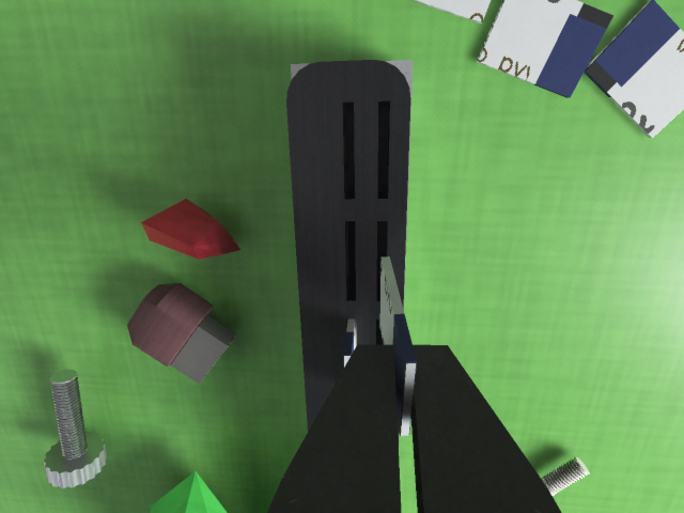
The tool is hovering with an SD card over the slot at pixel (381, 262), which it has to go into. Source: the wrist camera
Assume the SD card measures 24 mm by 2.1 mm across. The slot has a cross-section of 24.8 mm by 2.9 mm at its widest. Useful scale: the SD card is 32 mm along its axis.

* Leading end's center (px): [384, 294]
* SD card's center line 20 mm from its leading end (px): [397, 354]
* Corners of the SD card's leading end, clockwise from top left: [380, 256], [389, 256], [387, 326], [379, 327]
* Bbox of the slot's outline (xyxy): [376, 221, 387, 301]
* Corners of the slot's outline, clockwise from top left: [377, 221], [387, 221], [386, 301], [376, 301]
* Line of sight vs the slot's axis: 20.3°
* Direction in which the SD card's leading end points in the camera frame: [-0.05, -0.60, 0.80]
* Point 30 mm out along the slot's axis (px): [383, 310]
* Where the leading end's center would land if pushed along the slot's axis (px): [383, 272]
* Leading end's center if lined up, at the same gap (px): [382, 282]
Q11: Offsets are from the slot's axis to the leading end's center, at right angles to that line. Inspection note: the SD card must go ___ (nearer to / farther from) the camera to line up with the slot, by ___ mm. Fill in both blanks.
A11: Nearer to, 3.2 mm
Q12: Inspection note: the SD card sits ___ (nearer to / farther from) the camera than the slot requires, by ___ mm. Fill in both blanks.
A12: Farther from, 3.2 mm
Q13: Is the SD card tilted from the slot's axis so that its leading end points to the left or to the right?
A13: Left
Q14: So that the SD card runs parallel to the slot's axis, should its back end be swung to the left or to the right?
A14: Left
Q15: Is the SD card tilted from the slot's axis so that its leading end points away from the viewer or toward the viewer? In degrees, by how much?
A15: Toward, 16.9°
